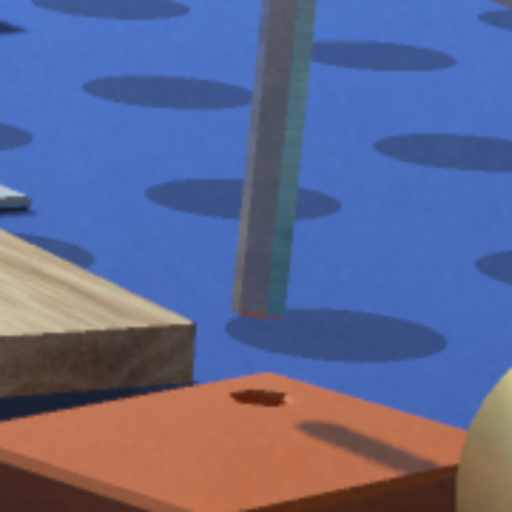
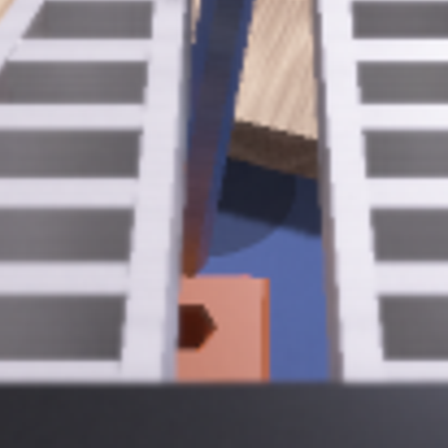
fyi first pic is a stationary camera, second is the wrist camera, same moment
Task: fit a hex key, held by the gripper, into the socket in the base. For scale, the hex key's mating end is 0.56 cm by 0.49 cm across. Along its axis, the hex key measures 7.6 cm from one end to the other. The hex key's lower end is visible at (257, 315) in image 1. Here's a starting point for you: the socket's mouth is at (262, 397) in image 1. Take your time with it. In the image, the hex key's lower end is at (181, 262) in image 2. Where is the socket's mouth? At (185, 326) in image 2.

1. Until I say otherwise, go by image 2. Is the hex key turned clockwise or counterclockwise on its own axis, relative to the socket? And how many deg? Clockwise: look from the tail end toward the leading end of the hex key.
1 deg counterclockwise
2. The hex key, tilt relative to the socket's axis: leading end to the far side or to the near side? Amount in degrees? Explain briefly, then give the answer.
Leading end at (181, 262)
30 mm back along its center line: (222, 31)
If it were straight, that would be at (187, 39)
The difference has a component of 11.6 px to the far side
At about 6.34 px/mm, that's 11.6 / 6.34 = 1.8 mm
Its tail end leans asin(1.8 / 30) = 3° that way, so its leading end points to the near side
So: 3 deg to the near side
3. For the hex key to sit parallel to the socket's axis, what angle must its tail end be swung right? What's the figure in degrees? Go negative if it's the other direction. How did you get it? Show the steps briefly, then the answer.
Leading end at (181, 262)
30 mm back along its center line: (222, 31)
If it were straight, that would be at (187, 39)
The difference has a component of 35.0 px right
At about 9.74 px/mm, that's 35.0 / 9.74 = 3.6 mm
Its tail end leans asin(3.6 / 30) = 7° that way, so its leading end points left
So: -7
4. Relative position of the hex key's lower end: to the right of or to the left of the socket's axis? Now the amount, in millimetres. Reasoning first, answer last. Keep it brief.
Leading end at (181, 262), socket at (185, 326)
Gap along the axis ≈ 8.6 mm
Pushed straight in, it lands at (179, 320)
Its miss has a component of 6.1 px left
Scale that way ≈ 8.99 px/mm
Offset = 6.1 / 8.99 = 0.7 mm
So: 0.7 mm left
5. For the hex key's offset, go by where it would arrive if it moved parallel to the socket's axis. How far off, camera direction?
0.9 mm too far from the camera.
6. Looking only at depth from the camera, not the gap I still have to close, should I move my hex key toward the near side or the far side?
Toward the near side.
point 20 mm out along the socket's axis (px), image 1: (275, 206)
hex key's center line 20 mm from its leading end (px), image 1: (277, 119)
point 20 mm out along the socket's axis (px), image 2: (189, 187)
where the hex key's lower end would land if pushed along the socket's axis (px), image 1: (251, 397)
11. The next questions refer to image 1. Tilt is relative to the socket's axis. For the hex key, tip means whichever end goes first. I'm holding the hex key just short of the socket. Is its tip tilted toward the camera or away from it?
Toward the camera.
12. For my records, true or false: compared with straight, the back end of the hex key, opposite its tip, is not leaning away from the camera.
False
